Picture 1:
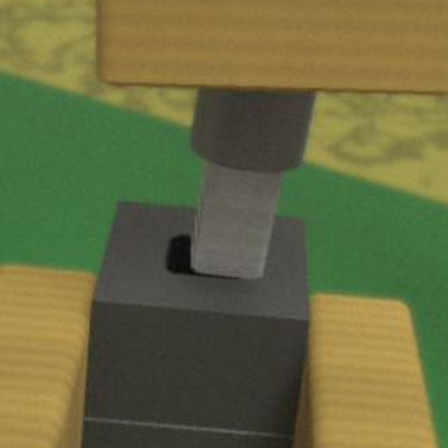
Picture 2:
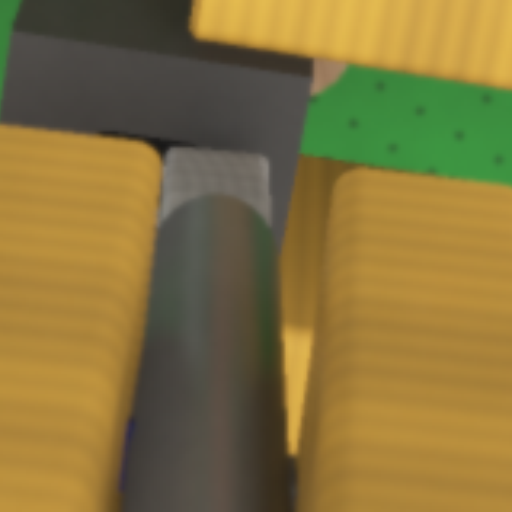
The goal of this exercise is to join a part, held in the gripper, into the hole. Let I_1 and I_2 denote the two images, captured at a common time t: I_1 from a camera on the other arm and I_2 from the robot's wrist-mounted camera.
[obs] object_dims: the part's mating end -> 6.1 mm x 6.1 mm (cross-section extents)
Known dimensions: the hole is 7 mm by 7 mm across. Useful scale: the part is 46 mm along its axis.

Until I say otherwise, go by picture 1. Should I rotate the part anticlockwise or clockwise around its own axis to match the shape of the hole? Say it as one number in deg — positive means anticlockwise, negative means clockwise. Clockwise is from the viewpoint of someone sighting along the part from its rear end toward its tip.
-3
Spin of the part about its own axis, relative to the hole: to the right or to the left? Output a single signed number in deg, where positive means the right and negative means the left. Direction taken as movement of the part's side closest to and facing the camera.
3
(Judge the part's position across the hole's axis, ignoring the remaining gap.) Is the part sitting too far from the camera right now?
No
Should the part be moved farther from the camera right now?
Yes
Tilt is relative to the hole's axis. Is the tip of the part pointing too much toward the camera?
No
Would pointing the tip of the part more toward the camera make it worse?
No
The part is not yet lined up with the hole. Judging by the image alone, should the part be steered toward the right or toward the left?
Toward the left
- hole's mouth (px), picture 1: (206, 255)
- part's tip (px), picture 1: (226, 257)
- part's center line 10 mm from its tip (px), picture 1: (245, 154)
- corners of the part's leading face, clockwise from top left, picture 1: (191, 234), (259, 243), (262, 281), (190, 272)
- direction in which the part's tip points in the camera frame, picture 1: [-0.18, 0.93, 0.33]
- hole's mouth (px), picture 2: (139, 191)
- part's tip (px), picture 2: (212, 196)
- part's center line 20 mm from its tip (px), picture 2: (209, 363)
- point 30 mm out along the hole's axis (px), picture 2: (90, 493)
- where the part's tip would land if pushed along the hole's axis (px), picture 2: (214, 177)
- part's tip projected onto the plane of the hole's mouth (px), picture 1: (223, 282)
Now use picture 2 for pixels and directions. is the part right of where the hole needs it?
yes
